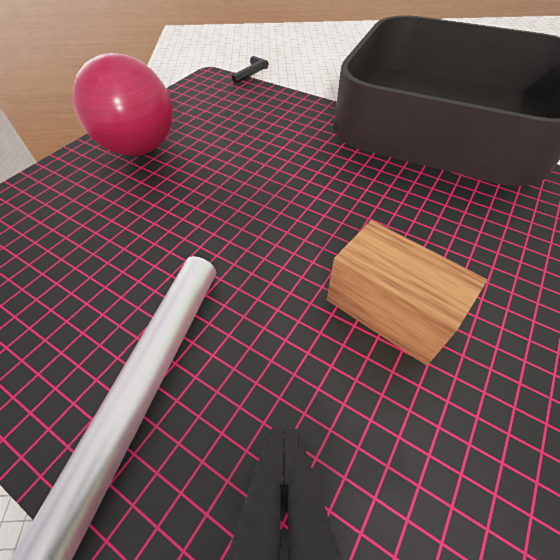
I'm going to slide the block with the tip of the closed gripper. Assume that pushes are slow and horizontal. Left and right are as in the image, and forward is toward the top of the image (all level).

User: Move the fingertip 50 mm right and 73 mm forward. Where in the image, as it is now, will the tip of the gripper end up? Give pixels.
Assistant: [372, 300]

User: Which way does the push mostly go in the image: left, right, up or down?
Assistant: up

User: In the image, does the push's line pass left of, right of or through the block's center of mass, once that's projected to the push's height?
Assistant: Left of it

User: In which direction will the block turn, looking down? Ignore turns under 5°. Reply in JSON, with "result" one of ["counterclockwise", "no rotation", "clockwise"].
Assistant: {"result": "clockwise"}
